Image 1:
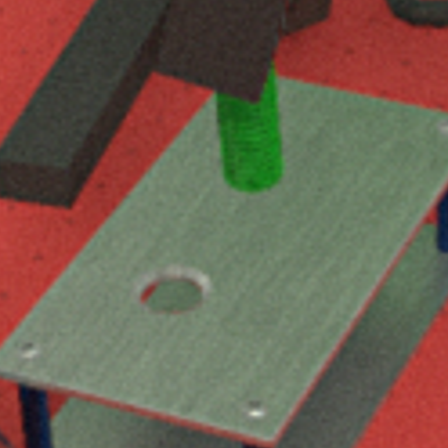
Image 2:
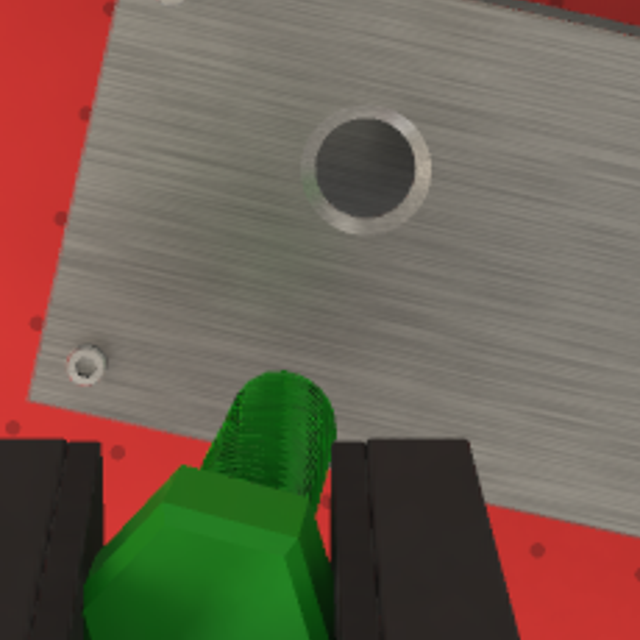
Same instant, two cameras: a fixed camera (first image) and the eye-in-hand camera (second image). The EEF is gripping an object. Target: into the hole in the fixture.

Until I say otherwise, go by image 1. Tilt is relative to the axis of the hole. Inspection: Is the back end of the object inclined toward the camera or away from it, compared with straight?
The back end is inclined 6° toward the camera.

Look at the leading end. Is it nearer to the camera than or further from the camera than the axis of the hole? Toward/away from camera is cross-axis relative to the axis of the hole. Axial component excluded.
nearer

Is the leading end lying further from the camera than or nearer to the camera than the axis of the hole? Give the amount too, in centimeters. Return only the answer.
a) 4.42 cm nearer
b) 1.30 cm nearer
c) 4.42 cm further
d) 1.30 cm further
b

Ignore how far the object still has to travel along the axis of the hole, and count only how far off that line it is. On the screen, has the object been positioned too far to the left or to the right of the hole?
It has been positioned too far to the right.

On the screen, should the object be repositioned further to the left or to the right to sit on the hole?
It should be repositioned further to the left.
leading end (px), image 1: [253, 174]
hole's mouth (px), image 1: [171, 289]
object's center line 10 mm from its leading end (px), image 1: [249, 126]
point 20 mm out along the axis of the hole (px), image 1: [164, 194]
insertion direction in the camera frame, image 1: [0.01, 0.81, 0.58]
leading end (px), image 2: [282, 424]
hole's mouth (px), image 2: [366, 169]
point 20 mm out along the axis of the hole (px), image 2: [375, 204]
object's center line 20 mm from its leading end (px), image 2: [255, 499]
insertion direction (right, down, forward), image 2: [0.00, -0.01, 1.00]
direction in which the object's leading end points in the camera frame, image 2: [0.11, -0.01, 0.99]
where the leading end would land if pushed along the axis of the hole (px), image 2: [282, 333]
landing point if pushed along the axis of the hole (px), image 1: [260, 330]

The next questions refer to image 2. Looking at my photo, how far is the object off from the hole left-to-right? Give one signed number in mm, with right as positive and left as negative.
-8.9 mm

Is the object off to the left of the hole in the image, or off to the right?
It's off to the left.
